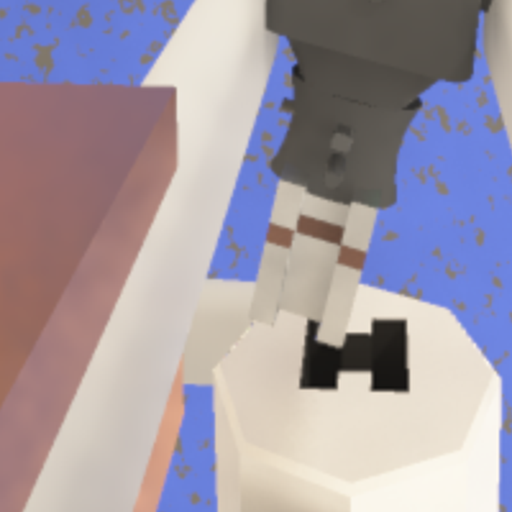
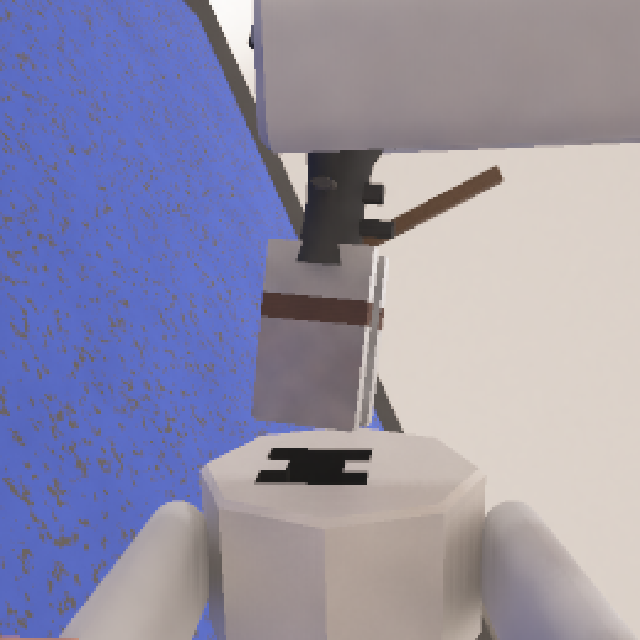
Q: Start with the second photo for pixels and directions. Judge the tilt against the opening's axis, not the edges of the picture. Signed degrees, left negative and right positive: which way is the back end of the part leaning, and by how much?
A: +7°
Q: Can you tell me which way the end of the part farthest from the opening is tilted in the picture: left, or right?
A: Right
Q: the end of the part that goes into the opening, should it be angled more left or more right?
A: right
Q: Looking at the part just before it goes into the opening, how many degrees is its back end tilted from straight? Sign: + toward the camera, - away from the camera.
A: -12°
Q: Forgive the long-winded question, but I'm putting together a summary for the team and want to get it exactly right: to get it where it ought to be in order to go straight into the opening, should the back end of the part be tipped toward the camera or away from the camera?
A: Toward
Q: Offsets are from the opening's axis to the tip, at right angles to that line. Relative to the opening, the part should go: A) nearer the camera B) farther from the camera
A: B
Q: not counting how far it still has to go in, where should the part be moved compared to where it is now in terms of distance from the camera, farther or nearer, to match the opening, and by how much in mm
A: farther, 8.4 mm
